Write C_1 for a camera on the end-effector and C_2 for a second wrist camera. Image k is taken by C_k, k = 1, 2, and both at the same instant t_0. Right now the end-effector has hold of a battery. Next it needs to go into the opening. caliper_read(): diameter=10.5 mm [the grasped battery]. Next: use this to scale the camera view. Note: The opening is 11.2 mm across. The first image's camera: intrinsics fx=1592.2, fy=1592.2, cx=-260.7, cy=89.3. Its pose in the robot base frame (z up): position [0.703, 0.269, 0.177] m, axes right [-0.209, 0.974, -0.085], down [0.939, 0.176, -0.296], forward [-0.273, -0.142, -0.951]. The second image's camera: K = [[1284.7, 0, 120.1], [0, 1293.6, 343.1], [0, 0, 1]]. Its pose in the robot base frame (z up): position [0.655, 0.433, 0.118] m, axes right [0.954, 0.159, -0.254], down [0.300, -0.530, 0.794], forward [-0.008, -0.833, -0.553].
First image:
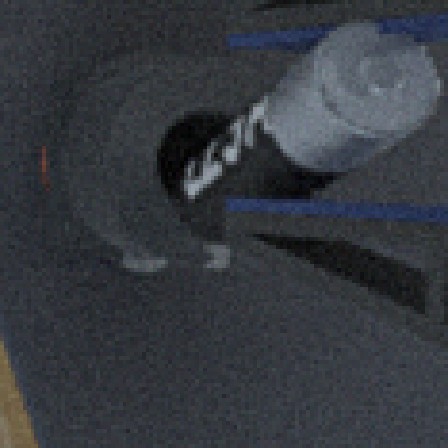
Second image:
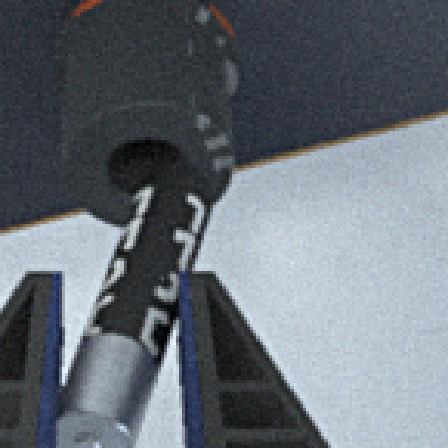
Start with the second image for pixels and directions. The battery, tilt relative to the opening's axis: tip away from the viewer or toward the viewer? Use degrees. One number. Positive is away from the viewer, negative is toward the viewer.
1

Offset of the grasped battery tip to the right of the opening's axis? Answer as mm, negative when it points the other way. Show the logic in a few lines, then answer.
Tip at [178, 190], opening at [147, 171]
Gap along the axis ≈ 4.2 mm
Pushed straight in, it lands at [177, 169]
Its miss has a component of 30.4 px to the right
Scale that way ≈ 7.17 px/mm
Offset = 30.4 / 7.17 = 4.2 mm
So: 4.2

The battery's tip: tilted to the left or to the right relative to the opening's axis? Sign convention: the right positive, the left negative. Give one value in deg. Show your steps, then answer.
Tip at [178, 190]
30 mm back along its center line: [121, 351]
If it were straight, that would be at [186, 359]
The difference has a component of 64.3 px to the left
At about 8.17 px/mm, that's 64.3 / 8.17 = 7.9 mm
Its tail end leans asin(7.9 / 30) = 15° that way, so its tip points to the right
So: 15

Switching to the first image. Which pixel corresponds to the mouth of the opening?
[206, 161]

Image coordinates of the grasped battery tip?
[220, 200]

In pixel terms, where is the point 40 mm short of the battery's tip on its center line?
[359, 91]

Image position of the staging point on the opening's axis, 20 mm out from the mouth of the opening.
[264, 162]

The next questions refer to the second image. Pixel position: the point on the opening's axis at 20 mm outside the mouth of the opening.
[149, 276]

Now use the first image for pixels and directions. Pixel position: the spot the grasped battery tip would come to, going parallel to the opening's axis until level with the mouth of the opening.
[209, 199]
